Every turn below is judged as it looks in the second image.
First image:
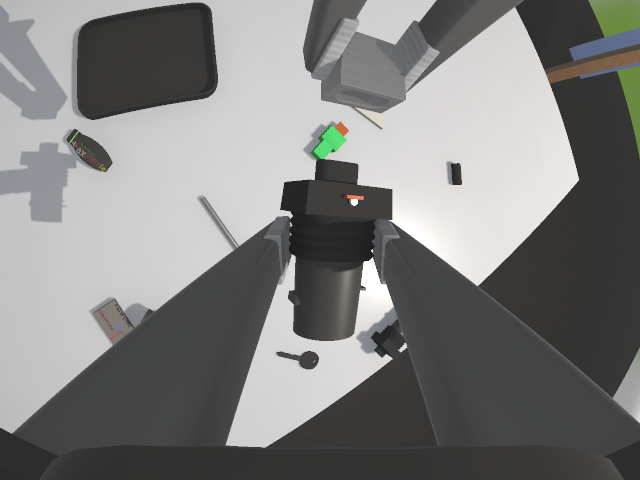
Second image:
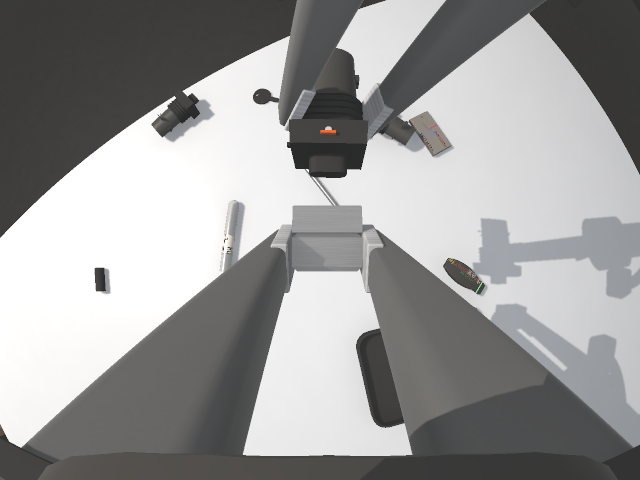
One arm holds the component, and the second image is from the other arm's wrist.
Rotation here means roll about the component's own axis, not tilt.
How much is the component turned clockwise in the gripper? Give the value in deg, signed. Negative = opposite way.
-25
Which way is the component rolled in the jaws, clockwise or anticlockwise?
anticlockwise
